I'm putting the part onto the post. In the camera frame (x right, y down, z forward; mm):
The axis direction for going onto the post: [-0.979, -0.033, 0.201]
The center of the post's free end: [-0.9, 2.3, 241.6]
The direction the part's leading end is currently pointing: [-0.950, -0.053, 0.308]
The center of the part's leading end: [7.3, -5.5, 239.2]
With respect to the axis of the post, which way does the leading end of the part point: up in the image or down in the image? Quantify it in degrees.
up, 1°
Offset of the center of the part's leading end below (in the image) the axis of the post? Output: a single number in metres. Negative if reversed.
-0.008
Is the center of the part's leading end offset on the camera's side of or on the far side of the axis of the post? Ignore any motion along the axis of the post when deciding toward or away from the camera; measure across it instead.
camera's side
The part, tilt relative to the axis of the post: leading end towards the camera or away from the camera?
away
